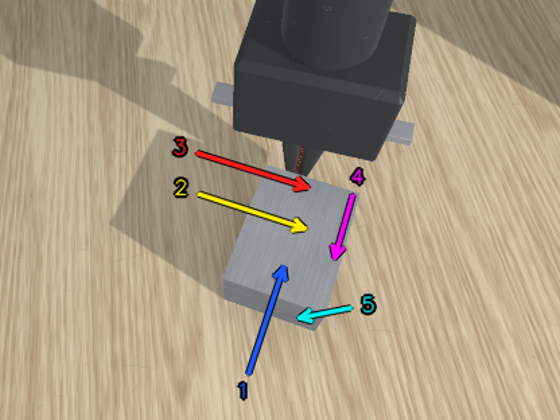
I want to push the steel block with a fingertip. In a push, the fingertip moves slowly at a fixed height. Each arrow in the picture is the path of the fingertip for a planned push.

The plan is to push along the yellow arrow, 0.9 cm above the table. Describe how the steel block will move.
It slides, and turns clockwise by about 35° (seen from above).
